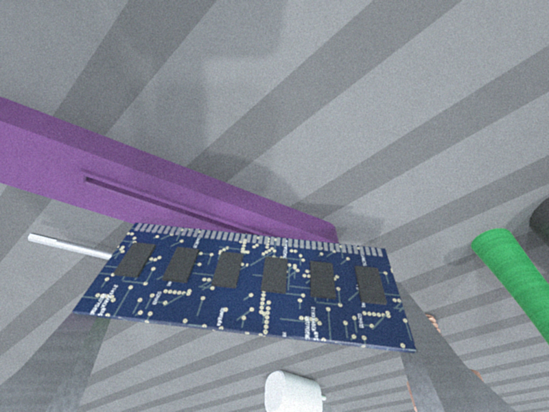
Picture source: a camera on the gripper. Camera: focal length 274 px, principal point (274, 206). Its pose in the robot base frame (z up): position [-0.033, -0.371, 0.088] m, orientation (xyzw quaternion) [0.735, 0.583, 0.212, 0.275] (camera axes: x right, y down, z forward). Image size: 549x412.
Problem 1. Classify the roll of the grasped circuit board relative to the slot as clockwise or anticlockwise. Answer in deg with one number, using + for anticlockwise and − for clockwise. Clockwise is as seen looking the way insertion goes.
+23
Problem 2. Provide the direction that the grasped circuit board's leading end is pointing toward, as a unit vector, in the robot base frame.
[0.05, 0.06, -1.00]
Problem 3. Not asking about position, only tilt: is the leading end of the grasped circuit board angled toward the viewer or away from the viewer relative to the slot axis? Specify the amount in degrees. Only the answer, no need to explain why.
1° away
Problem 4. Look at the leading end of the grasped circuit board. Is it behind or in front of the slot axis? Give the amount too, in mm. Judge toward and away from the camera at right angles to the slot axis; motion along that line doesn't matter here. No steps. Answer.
6.9 mm in front
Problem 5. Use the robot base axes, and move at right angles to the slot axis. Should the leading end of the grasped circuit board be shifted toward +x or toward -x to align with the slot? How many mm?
1.7 mm -x
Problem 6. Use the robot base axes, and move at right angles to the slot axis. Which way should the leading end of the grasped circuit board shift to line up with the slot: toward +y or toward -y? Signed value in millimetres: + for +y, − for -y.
-19.3
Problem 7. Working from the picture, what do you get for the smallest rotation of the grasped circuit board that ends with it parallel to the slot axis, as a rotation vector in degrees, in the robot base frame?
[-4, 3, 0]
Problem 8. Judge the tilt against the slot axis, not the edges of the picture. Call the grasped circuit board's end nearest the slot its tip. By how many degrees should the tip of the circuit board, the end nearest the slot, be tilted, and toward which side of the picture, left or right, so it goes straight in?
5° to the left
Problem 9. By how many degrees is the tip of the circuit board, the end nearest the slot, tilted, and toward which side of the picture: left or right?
5° to the right
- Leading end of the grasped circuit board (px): (258, 236)
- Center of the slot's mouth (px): (210, 221)
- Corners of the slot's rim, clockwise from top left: (89, 178), (307, 252), (304, 255), (89, 183)
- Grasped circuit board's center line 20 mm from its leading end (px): (249, 285)
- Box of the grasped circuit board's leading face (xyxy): [141, 222, 379, 250]
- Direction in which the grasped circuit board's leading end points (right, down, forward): [0.08, -0.62, 0.78]
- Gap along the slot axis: 10.2 mm
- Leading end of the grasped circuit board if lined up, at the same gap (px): (204, 241)
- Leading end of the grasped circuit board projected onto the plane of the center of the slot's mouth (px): (260, 216)
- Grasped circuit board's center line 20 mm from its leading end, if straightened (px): (255, 287)
